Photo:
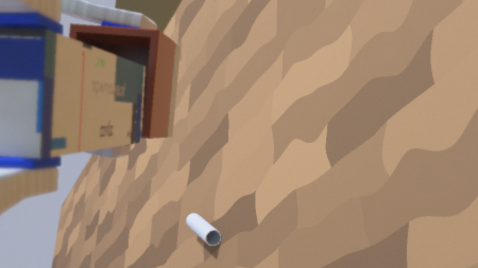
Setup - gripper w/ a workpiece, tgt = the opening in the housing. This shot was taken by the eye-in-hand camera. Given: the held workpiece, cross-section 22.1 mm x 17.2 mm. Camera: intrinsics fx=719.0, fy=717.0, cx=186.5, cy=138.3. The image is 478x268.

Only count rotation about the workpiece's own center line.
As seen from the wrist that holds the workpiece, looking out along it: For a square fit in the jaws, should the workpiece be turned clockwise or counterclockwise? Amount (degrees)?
2° counterclockwise
